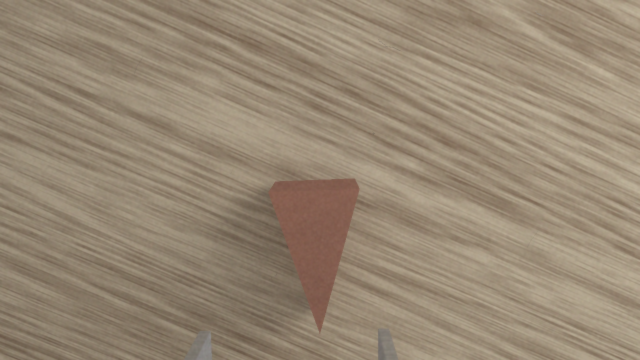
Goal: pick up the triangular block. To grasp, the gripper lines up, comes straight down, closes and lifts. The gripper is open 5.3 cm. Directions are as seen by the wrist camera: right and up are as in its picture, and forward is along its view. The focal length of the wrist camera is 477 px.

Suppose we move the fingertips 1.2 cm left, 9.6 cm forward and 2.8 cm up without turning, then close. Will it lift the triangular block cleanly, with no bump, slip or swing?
No

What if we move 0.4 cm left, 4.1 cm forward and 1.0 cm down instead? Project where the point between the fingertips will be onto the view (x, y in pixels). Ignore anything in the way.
(291, 345)

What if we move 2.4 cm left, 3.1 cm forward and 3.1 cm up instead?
(236, 249)

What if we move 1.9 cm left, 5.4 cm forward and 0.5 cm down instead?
(258, 323)

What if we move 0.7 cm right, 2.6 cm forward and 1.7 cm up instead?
(317, 287)

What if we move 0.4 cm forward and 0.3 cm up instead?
(297, 345)
